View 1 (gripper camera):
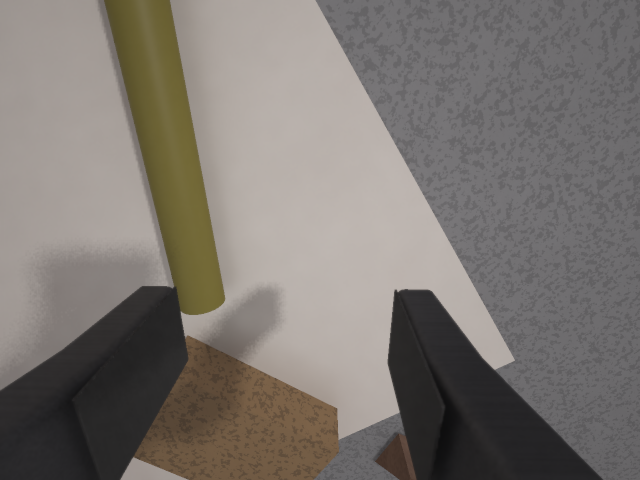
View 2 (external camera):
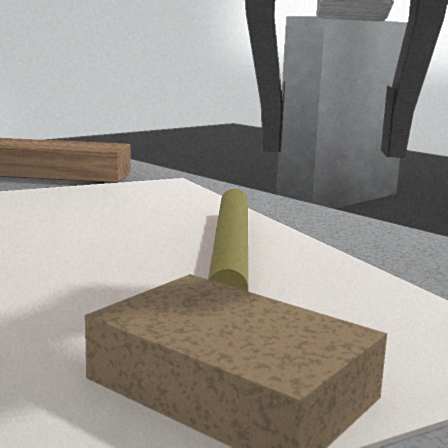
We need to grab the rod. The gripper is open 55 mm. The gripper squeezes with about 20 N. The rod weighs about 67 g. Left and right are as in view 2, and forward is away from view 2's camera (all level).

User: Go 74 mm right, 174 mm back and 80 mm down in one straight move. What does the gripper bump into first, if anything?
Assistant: The pyramid
